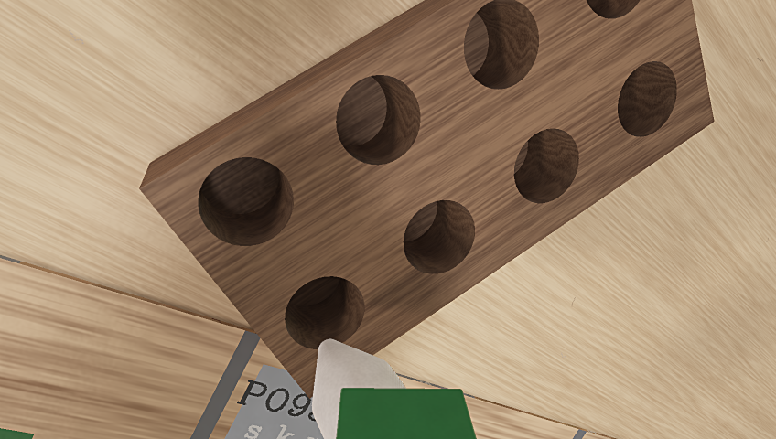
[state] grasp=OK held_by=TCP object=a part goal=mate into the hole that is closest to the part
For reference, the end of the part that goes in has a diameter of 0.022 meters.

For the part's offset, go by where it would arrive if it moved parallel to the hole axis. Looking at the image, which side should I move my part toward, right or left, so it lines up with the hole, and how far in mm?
Right, 3 mm
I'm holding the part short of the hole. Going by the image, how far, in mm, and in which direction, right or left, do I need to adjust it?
3 mm, right
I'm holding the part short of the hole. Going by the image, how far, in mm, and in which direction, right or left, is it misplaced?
3 mm, left
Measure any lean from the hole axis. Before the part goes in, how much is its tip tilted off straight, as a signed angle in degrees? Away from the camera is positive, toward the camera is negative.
-6°
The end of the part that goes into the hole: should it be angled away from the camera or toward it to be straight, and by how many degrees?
Away from the camera, 6°
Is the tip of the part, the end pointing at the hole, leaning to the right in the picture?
No
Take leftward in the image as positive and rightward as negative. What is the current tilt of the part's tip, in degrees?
4°
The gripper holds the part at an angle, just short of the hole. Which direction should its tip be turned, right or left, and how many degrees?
Right, 4 degrees
